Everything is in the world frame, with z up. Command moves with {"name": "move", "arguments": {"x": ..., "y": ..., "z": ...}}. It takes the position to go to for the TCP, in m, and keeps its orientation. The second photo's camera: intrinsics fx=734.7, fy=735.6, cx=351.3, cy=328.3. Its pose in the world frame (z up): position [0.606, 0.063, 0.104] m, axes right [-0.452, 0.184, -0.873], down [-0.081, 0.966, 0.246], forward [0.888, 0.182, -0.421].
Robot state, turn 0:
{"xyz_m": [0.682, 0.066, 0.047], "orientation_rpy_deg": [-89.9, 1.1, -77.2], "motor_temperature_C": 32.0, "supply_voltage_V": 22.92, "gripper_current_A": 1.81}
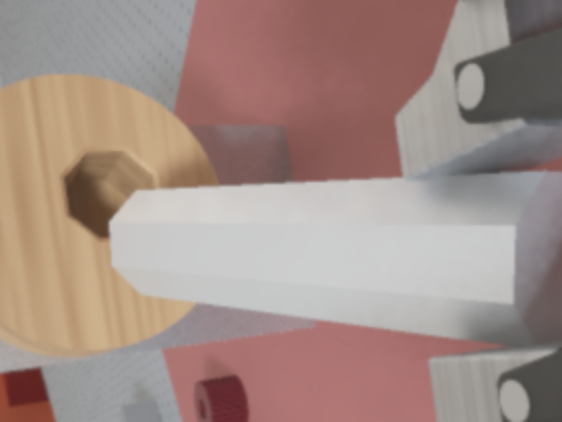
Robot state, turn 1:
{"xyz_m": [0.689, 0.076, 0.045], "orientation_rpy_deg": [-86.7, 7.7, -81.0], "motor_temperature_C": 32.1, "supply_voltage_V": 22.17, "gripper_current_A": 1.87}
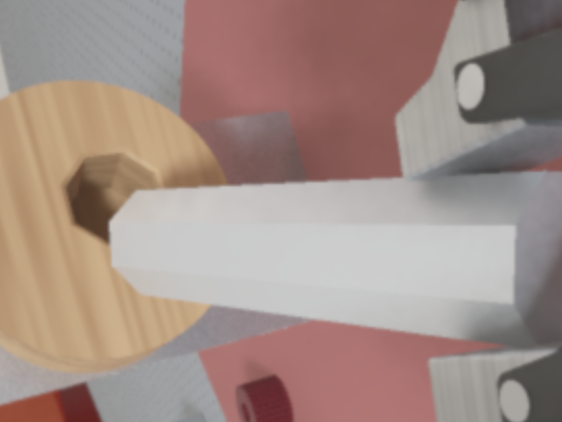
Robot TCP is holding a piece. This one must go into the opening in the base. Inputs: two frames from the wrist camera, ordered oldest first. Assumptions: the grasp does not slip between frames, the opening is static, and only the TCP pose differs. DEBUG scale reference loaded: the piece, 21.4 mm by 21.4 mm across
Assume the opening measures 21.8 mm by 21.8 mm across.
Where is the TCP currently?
[0.689, 0.076, 0.045]
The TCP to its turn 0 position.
{"name": "move", "arguments": {"x": 0.682, "y": 0.066, "z": 0.047}}
